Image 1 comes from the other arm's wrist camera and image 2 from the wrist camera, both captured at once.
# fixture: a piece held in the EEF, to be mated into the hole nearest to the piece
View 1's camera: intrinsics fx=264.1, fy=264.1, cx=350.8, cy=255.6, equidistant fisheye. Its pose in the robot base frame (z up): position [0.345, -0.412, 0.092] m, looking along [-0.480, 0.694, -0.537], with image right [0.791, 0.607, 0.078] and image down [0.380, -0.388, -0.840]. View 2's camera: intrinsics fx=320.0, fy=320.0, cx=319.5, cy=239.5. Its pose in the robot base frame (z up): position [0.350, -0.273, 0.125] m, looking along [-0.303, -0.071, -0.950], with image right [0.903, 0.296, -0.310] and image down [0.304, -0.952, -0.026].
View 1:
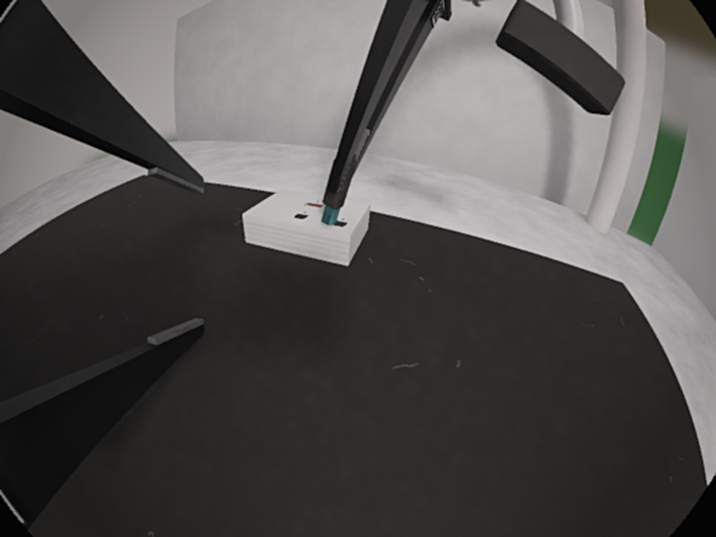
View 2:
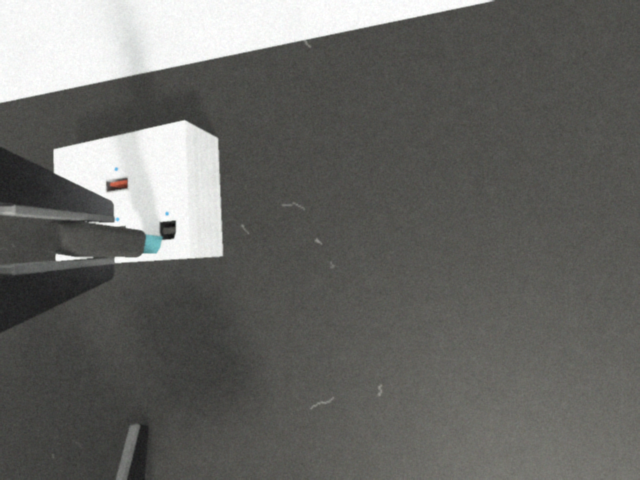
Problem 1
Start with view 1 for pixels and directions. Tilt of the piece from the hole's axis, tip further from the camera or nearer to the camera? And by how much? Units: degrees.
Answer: 3 degrees further
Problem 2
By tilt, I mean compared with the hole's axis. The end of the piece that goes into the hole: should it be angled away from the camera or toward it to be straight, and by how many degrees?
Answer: Toward the camera, 3°
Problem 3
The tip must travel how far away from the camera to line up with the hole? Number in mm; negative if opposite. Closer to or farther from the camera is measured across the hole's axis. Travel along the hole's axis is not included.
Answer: +3.1
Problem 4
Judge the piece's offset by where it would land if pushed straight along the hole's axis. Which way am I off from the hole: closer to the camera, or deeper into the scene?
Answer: Closer to the camera.
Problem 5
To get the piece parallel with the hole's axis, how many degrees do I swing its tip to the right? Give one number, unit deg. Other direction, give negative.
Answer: +12
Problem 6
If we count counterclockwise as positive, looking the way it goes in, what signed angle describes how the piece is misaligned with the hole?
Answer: -11°
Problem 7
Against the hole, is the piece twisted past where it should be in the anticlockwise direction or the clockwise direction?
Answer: clockwise
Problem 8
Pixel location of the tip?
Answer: (327, 222)
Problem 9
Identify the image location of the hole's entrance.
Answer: (339, 223)
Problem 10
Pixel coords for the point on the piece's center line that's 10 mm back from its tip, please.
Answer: (331, 207)
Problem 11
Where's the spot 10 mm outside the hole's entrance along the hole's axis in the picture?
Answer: (340, 208)
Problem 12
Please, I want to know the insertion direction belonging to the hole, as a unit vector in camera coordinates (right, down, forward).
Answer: [-0.08, 0.84, 0.54]
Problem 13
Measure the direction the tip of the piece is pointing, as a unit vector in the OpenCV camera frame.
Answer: [-0.28, 0.79, 0.55]
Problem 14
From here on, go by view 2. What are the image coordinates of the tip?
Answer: (152, 244)
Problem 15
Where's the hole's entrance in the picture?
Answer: (168, 230)
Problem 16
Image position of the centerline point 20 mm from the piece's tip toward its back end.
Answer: (115, 241)
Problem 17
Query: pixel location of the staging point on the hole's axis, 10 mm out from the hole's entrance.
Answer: (147, 228)
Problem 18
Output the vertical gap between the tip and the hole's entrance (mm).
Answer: 2.2
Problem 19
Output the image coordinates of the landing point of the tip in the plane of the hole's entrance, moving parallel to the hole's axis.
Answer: (156, 244)
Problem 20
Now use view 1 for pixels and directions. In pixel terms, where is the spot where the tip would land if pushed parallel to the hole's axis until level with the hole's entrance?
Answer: (327, 225)
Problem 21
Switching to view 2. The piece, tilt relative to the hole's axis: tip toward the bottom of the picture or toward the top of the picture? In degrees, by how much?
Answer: 2 degrees down
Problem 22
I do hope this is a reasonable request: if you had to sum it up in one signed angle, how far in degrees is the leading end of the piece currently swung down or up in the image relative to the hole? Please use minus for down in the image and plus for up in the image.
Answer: -2°
